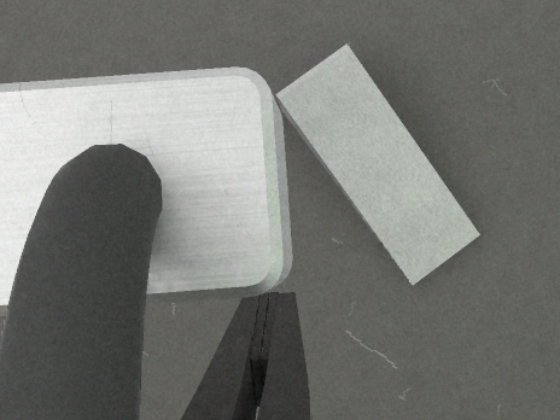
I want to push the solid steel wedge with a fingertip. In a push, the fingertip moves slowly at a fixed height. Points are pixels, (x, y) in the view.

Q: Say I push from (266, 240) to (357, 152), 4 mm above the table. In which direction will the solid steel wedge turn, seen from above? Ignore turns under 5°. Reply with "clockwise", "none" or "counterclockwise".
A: none
